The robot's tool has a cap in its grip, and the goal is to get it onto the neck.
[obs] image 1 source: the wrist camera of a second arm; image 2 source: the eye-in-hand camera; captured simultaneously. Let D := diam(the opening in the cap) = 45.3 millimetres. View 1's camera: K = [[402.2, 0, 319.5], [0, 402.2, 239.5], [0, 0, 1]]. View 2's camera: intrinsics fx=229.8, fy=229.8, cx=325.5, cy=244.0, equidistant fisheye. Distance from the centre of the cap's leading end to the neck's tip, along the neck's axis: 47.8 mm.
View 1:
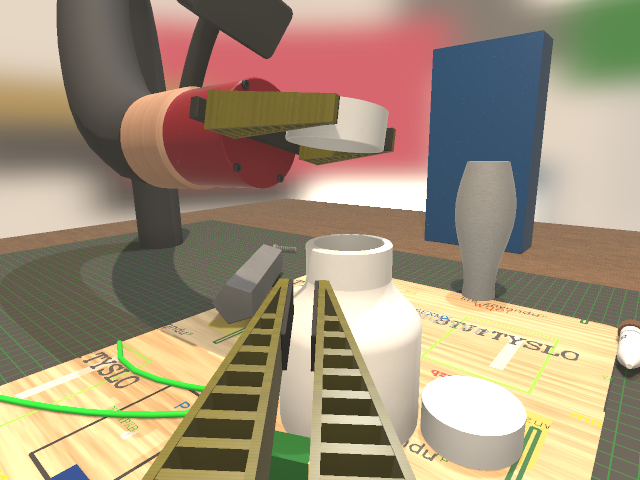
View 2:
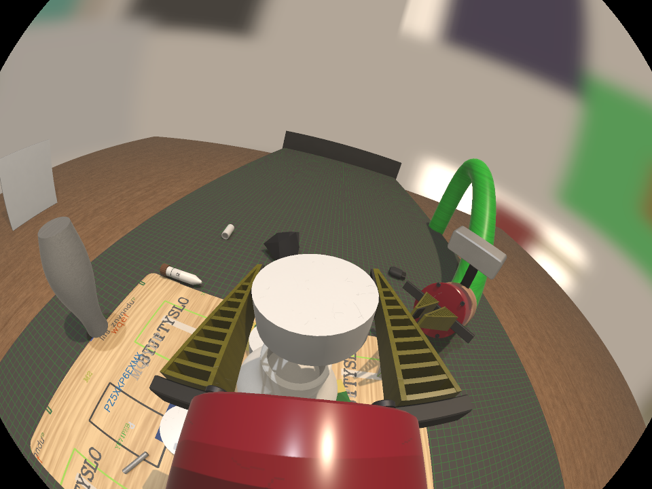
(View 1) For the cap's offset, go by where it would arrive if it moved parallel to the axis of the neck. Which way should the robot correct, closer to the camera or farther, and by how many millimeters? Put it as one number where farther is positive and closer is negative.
-4.7 mm
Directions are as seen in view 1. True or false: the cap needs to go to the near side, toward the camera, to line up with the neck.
True
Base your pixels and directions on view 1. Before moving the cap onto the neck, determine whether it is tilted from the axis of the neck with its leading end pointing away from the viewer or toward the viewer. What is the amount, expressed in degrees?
6° toward
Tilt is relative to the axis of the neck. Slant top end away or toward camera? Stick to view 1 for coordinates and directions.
toward
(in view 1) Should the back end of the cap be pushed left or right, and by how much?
Left, 7°
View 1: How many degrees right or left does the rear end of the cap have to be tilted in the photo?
7° left.
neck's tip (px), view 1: (348, 242)
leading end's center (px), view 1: (334, 145)
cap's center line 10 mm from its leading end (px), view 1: (336, 124)
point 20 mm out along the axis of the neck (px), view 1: (349, 203)
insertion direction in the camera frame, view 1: [0.01, 0.98, 0.22]
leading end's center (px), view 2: (313, 318)
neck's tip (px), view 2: (297, 357)
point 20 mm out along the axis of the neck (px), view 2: (303, 338)
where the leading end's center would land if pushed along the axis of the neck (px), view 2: (295, 369)
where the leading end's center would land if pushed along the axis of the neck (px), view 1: (334, 240)
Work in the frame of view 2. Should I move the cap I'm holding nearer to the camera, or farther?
I should move it farther.
